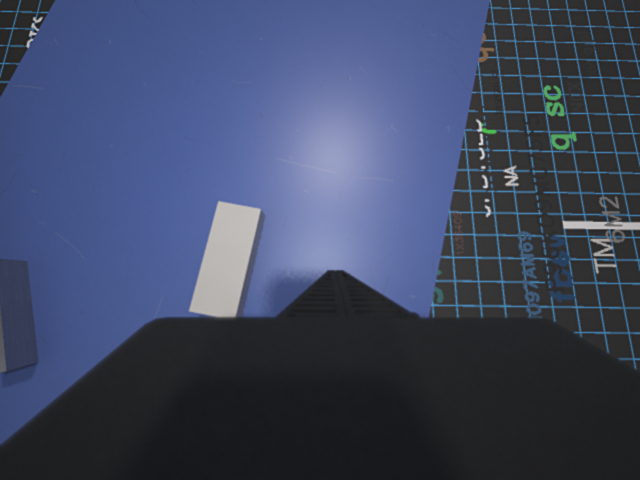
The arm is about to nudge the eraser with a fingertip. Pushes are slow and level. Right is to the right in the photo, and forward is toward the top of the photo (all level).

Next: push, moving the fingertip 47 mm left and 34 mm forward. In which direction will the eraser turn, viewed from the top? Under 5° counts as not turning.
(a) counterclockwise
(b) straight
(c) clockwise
a
